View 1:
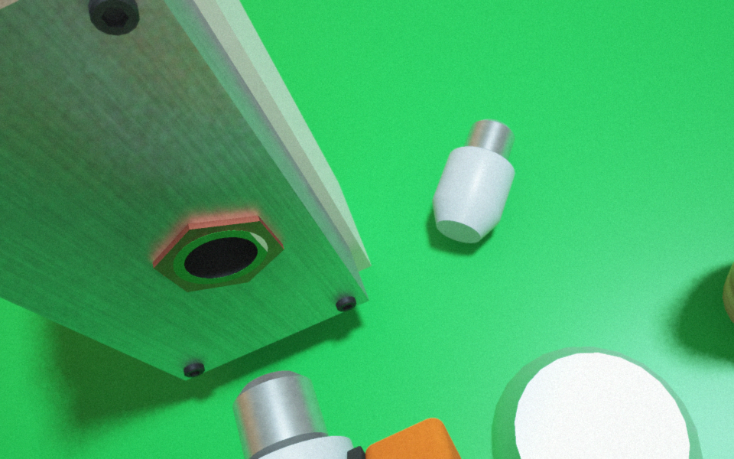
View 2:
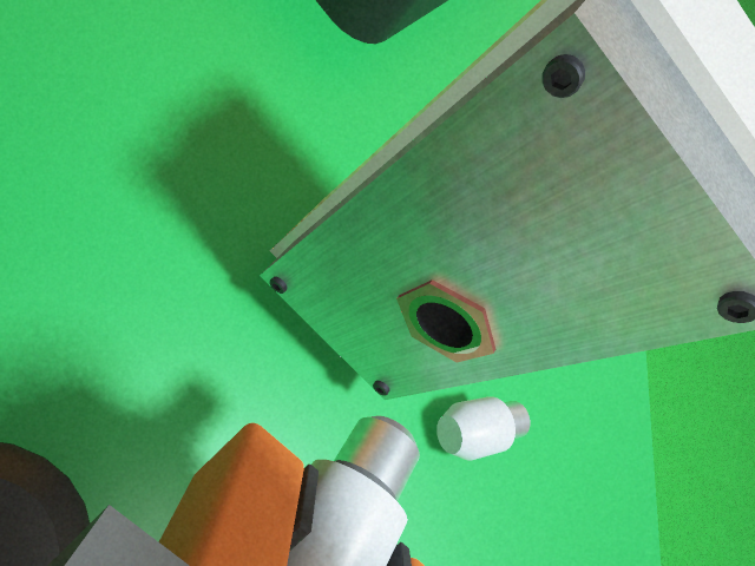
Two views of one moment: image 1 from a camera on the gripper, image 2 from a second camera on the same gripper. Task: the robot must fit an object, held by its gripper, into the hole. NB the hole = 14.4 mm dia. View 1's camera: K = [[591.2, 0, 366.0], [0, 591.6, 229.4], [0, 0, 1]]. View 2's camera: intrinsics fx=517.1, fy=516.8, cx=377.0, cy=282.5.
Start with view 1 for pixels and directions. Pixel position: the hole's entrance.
(221, 258)

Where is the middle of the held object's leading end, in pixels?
(270, 384)

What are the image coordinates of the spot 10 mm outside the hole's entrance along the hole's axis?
(232, 302)

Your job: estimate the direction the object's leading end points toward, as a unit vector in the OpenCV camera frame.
[-0.34, -0.78, 0.53]

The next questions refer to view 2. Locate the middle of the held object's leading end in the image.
(392, 431)

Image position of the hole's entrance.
(443, 325)

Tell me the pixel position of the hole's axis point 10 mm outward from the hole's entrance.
(424, 356)

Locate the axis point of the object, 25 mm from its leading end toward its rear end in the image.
(326, 550)

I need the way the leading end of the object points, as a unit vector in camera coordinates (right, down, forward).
[0.48, -0.65, 0.59]

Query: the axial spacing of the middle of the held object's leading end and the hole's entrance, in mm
28 mm

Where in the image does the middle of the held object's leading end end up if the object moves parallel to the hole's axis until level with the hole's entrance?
(452, 334)

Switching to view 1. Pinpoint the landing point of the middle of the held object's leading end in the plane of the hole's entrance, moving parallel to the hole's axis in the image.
(235, 252)

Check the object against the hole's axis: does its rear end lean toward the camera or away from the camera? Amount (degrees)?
toward, 2.2°

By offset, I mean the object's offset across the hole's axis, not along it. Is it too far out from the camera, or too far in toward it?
Too far in toward the camera, 1 mm.

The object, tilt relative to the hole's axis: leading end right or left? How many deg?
left, 0.6°

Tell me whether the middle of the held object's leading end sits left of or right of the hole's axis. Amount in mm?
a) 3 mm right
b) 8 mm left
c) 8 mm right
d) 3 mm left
a

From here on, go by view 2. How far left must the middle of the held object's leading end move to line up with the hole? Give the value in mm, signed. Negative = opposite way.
3

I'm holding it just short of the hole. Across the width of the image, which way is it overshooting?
To the right.
